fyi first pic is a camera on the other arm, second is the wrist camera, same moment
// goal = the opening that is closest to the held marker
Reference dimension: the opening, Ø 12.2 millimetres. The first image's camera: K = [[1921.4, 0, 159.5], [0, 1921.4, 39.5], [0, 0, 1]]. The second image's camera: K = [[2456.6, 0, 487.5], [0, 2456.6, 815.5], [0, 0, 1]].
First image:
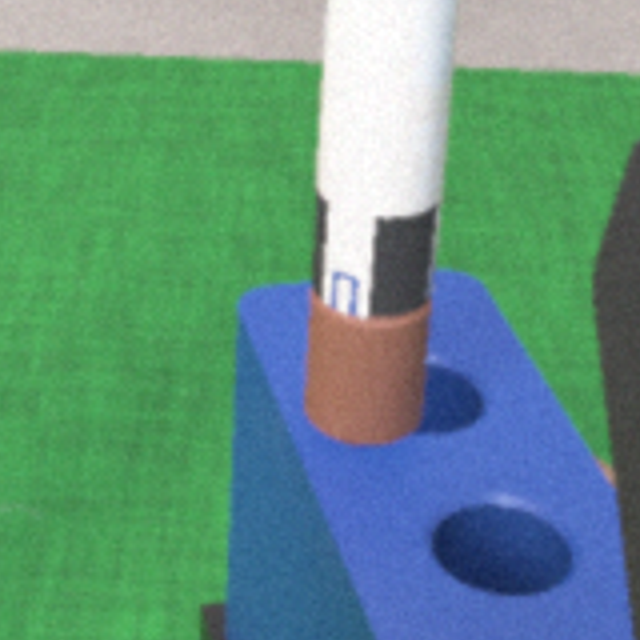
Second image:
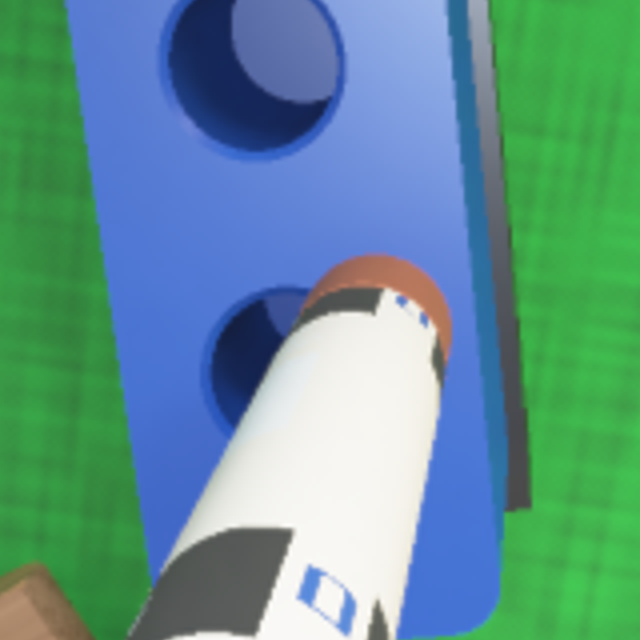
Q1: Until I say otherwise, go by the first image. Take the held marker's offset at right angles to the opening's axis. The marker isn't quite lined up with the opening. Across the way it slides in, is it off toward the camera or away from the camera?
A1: toward
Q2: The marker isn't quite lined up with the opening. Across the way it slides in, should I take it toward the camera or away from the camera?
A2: away
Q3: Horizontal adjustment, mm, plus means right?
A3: 5 mm
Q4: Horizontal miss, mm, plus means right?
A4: -5 mm
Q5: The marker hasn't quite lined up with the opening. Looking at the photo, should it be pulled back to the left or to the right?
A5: It should be pulled back to the right.
